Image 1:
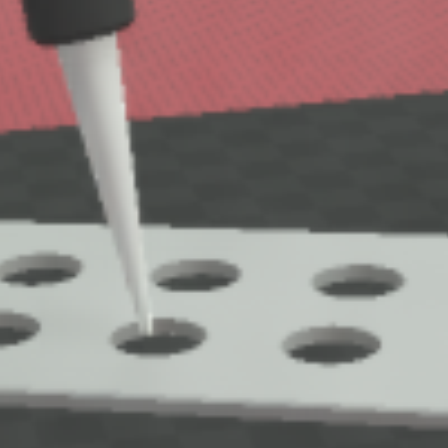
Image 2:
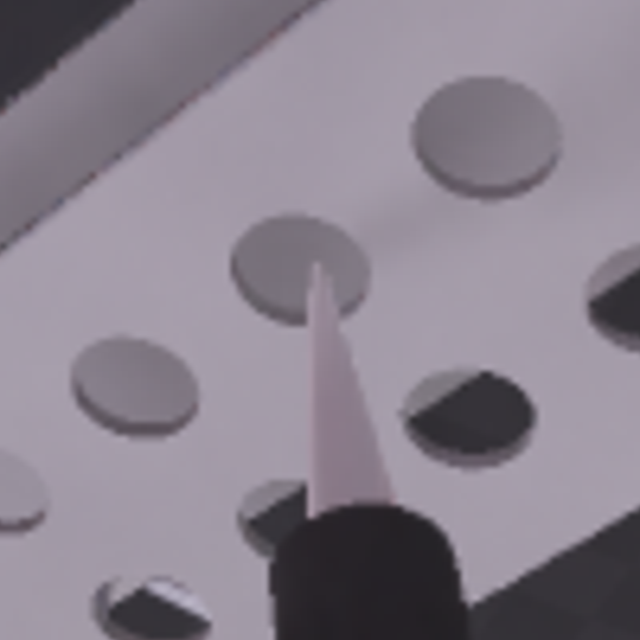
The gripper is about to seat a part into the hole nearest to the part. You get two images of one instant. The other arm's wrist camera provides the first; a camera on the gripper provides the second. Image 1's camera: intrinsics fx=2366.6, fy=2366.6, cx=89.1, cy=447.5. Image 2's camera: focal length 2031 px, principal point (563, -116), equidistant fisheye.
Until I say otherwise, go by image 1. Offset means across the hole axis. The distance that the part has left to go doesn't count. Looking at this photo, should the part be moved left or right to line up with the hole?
It should be moved right.

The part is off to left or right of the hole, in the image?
Left

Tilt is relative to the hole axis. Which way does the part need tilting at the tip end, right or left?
Left

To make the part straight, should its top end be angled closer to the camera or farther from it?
It should be angled closer to the camera.

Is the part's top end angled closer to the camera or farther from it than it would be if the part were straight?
It's angled farther from the camera.

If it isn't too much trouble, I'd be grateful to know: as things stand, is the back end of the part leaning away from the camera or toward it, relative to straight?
Away

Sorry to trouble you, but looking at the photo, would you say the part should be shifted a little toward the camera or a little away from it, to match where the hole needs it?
toward

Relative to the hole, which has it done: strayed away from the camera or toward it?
away
